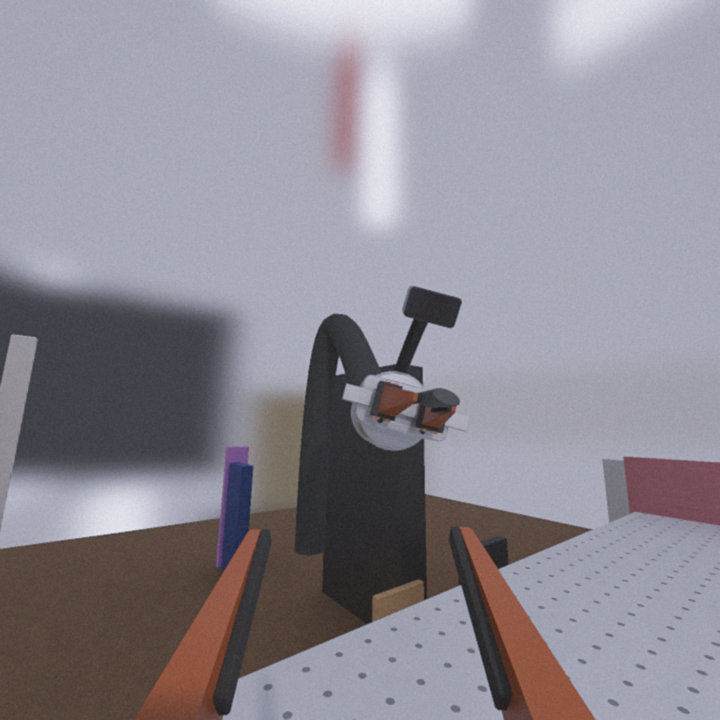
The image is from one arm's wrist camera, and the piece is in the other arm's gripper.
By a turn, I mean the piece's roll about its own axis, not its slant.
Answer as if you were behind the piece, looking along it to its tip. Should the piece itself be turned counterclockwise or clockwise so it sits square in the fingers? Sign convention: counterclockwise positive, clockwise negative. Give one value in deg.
-7.7
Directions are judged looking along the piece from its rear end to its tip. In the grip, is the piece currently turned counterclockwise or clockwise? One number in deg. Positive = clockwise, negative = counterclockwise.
-7.7
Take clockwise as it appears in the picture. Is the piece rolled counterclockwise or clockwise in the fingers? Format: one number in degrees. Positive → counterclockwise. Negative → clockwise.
-7.7
